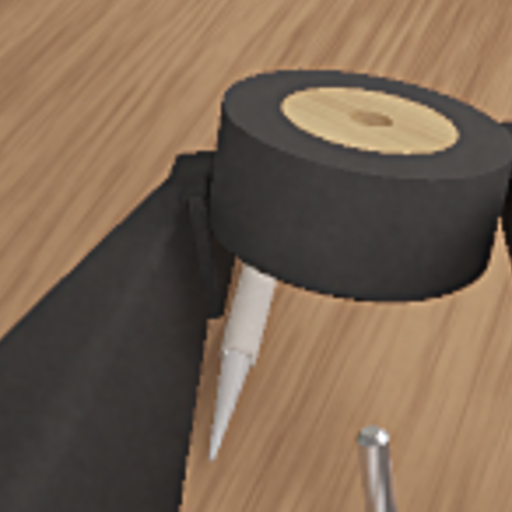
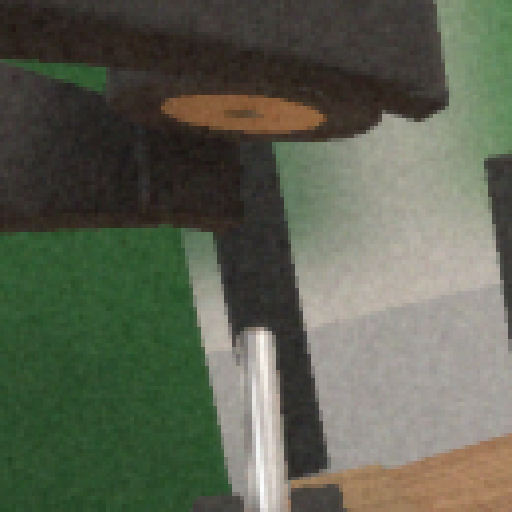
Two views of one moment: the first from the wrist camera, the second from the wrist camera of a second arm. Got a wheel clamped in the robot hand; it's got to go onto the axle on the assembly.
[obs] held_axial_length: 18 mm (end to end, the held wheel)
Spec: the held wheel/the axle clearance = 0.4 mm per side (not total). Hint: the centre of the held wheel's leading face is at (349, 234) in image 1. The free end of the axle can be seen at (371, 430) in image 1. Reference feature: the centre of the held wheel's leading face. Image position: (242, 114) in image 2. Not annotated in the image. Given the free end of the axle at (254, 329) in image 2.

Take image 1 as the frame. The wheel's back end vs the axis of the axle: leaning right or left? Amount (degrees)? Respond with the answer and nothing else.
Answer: right, 15 deg
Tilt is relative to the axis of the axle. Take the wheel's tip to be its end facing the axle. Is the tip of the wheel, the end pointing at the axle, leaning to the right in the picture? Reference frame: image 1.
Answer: No
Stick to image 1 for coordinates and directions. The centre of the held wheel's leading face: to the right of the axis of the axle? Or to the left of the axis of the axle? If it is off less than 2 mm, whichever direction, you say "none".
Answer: none
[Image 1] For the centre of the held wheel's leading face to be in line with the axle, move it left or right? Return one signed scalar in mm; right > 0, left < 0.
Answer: 0
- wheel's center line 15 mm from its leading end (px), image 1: (367, 136)
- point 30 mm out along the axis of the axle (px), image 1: (349, 256)
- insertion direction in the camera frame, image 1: [0.08, 0.91, 0.40]
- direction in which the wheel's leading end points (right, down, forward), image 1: [-0.19, 0.91, 0.38]
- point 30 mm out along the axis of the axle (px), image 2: (238, 132)
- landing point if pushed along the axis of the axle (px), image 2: (259, 329)
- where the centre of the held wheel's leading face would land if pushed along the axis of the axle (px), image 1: (373, 428)
